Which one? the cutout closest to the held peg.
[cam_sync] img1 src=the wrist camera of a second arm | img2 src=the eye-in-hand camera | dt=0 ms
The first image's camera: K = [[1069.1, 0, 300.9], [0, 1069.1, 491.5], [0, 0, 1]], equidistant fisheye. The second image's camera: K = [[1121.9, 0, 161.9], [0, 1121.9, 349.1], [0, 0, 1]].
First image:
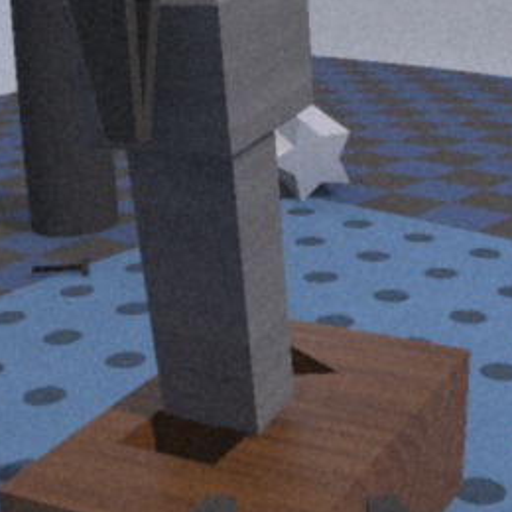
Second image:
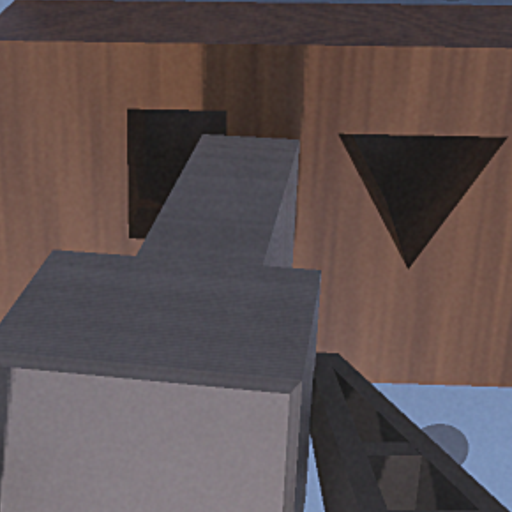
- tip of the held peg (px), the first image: [229, 408]
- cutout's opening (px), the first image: [185, 435]
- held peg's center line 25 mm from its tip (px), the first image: [217, 299]
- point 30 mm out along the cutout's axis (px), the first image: [174, 292]
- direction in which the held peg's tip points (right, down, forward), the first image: [0.06, 0.79, 0.61]
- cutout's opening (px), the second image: [176, 176]
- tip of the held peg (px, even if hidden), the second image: [249, 199]
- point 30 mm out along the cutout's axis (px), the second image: [163, 243]
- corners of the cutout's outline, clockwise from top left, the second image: [126, 108], [227, 110], [223, 241], [128, 238]
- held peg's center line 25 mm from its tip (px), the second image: [227, 258]
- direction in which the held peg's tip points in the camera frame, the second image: [0.19, -0.46, 0.87]
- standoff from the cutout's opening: 1.2 mm
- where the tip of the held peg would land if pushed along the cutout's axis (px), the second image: [249, 196]
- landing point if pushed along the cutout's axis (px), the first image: [229, 413]

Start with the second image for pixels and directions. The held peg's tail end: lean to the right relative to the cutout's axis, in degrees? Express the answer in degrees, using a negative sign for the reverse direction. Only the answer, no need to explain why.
-7

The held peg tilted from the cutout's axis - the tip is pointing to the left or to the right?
right

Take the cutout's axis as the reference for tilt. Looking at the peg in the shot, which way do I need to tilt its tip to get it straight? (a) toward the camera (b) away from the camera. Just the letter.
b

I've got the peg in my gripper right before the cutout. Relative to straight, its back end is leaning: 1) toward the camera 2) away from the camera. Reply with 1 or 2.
2

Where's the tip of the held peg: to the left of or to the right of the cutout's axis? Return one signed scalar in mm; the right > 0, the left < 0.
12.4

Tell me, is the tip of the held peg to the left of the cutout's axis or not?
no

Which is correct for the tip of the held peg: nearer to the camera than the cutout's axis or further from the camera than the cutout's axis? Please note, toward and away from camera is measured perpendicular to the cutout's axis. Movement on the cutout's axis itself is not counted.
further

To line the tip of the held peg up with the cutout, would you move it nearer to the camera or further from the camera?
nearer
